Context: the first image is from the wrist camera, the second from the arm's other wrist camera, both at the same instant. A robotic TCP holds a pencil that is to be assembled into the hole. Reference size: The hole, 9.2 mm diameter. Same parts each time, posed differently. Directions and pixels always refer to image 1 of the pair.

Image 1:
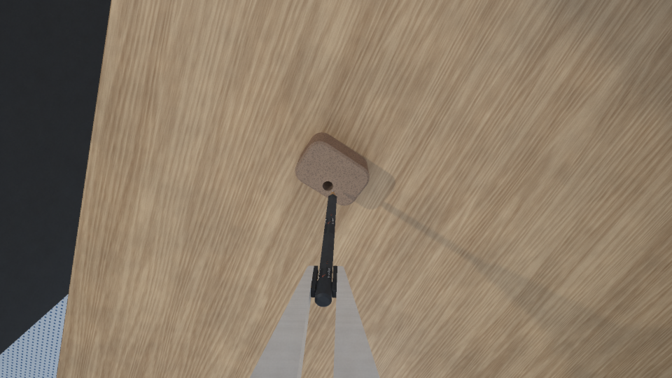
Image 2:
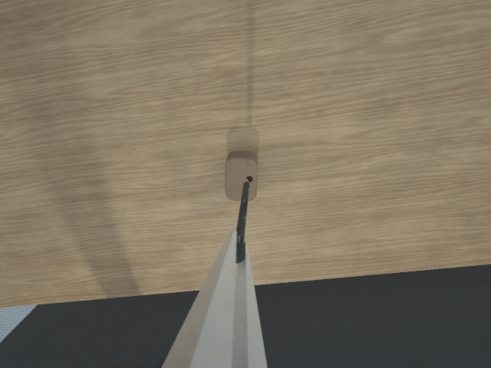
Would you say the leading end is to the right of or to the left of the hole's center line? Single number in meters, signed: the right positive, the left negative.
0.0050
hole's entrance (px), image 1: (327, 186)
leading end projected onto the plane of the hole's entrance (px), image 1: (333, 186)
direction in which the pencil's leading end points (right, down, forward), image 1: [0.03, -0.36, 0.93]

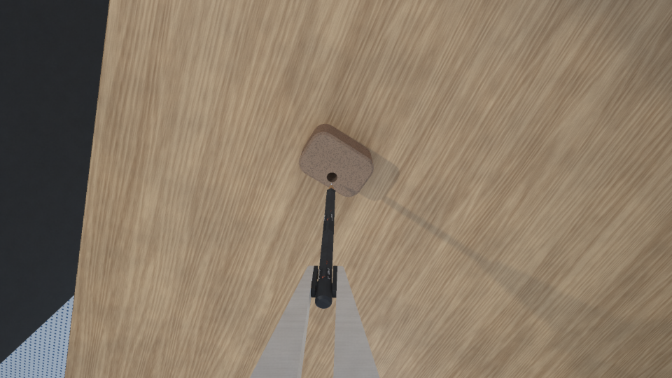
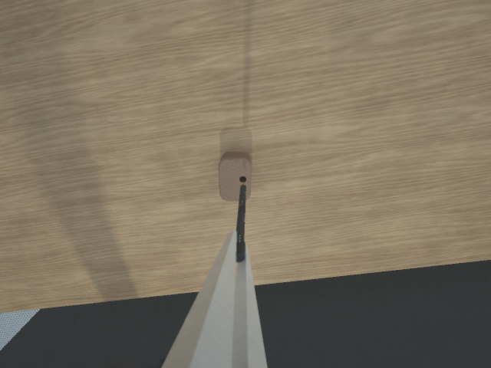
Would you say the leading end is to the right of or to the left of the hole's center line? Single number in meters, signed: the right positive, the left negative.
0.0001
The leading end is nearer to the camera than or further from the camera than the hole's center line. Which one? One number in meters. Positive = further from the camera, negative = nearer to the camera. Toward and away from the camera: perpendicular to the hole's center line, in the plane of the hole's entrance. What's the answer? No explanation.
0.0016
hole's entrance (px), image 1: (332, 177)
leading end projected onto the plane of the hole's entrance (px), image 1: (332, 179)
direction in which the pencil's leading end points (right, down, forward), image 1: [0.02, -0.41, 0.91]
